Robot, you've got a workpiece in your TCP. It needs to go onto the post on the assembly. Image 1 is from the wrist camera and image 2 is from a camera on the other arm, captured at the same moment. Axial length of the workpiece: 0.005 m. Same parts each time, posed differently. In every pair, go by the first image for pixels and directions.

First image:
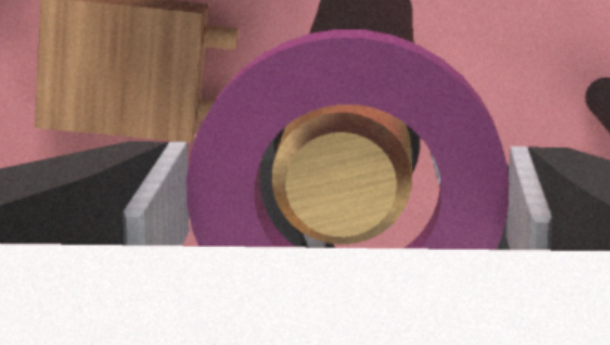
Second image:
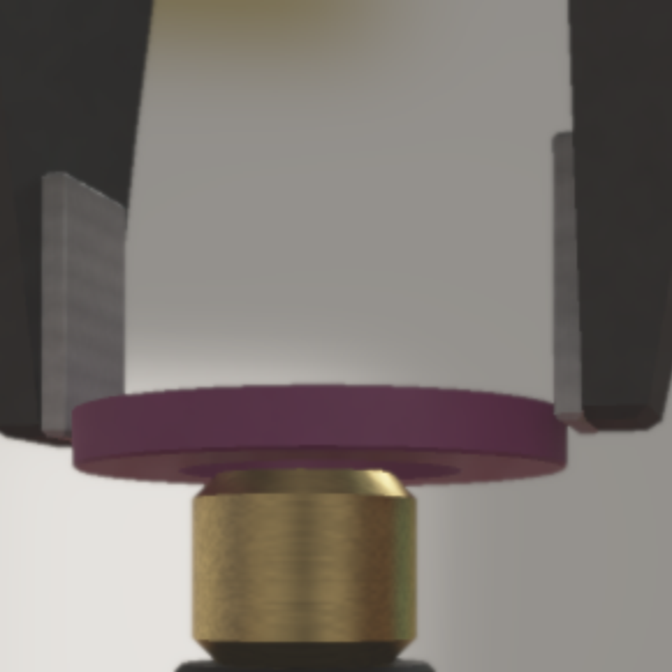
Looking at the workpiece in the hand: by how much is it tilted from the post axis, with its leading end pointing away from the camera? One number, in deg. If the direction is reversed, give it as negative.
0
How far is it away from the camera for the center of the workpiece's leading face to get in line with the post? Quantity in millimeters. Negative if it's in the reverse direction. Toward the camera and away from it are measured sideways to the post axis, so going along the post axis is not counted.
0.9
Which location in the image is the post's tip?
[341, 185]
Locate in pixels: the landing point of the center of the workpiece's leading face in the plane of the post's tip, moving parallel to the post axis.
[350, 179]
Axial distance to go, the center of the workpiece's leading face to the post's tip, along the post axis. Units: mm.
0.3 mm

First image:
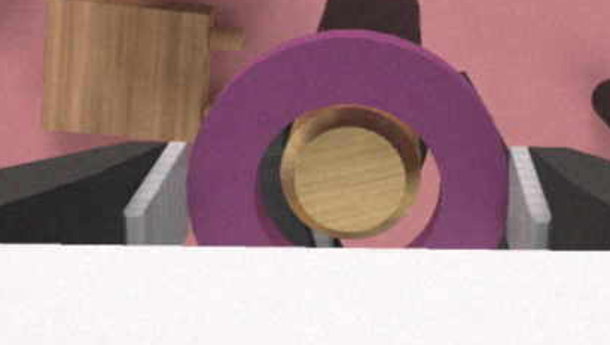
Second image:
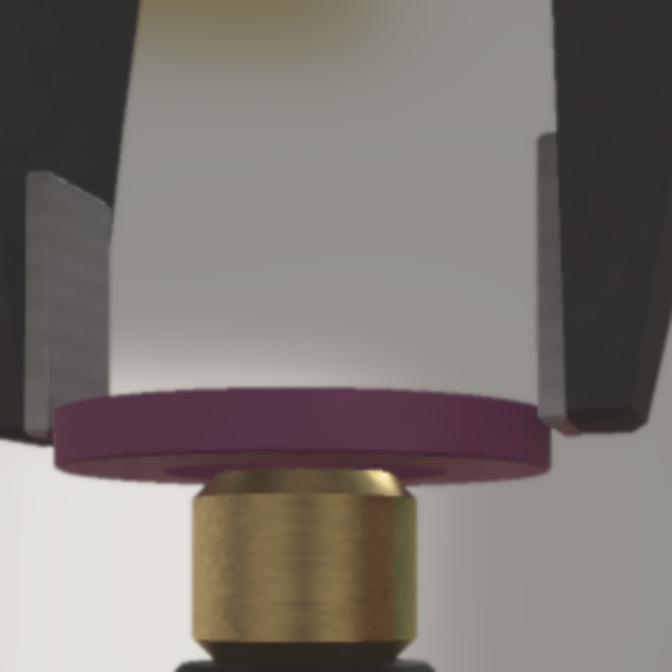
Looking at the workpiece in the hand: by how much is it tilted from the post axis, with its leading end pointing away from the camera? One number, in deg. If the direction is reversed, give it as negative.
0
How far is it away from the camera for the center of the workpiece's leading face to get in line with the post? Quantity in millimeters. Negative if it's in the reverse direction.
0.0
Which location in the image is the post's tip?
[349, 180]
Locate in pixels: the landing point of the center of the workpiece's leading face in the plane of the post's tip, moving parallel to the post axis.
[349, 180]
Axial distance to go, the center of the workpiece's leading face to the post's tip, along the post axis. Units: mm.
0.1 mm

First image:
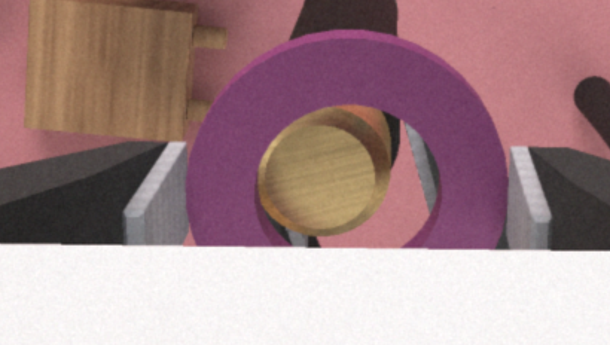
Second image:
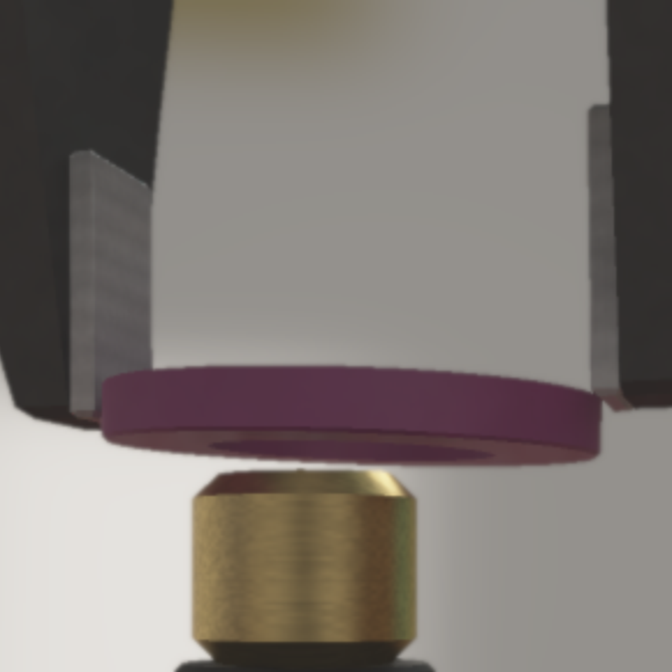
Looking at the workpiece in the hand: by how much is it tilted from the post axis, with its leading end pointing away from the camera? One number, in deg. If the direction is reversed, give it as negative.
0
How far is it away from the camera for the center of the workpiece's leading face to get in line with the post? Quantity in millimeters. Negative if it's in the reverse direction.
1.0
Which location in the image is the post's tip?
[320, 177]
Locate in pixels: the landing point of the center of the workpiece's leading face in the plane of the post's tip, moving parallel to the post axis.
[349, 174]
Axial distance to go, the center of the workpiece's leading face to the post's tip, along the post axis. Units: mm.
1.9 mm

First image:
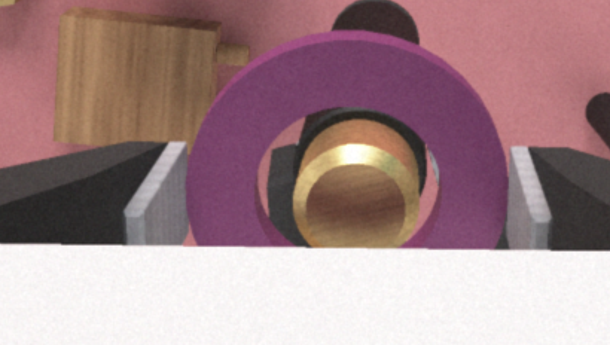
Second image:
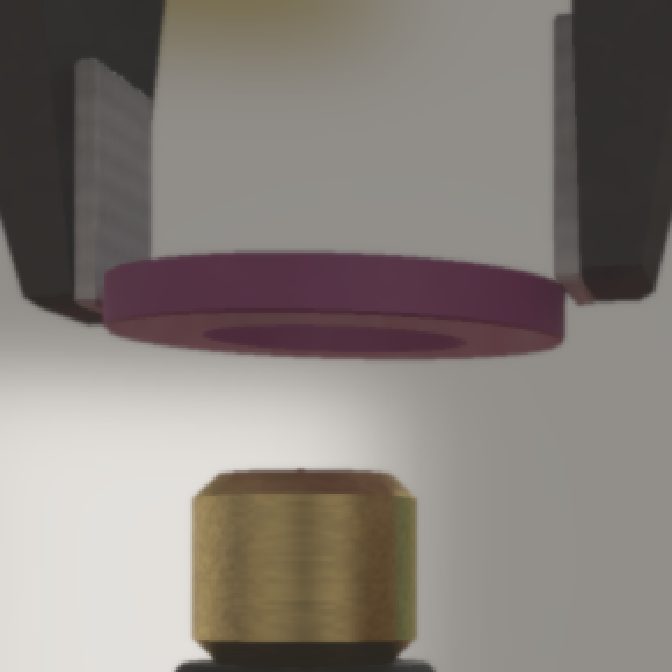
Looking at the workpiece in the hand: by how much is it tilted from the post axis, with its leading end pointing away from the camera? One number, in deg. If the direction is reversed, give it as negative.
-2
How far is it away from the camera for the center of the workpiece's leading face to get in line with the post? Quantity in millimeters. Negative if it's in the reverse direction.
9.5
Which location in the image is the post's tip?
[355, 210]
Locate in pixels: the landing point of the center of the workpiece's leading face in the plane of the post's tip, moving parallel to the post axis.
[353, 145]
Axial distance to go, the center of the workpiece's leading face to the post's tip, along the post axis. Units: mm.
12.4 mm

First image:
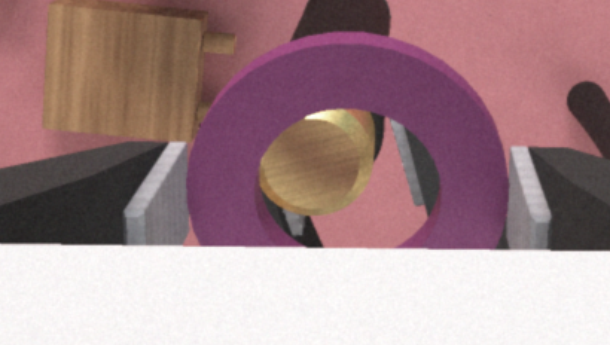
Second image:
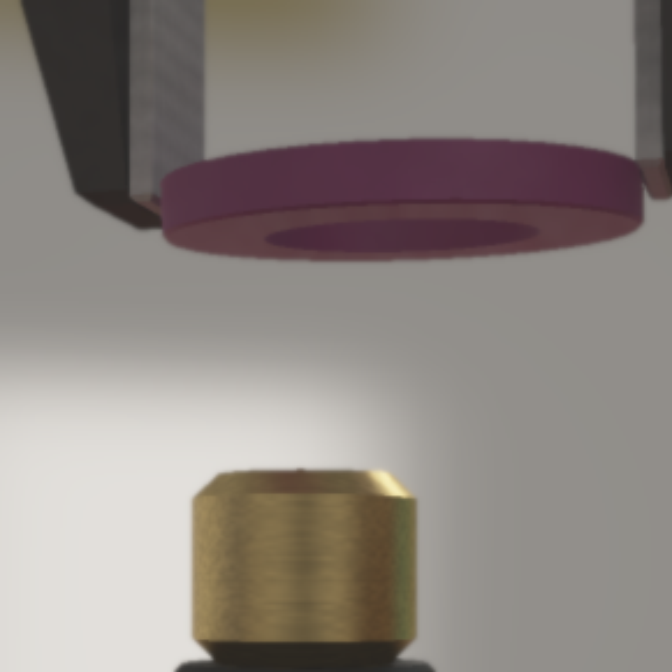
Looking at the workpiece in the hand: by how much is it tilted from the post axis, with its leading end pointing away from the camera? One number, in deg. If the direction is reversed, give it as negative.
-6
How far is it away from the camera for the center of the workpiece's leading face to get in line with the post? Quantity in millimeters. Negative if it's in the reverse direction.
6.9
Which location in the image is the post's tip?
[311, 163]
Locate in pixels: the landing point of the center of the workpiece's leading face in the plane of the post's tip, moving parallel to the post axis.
[356, 127]
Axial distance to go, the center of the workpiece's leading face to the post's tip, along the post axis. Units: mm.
20.2 mm
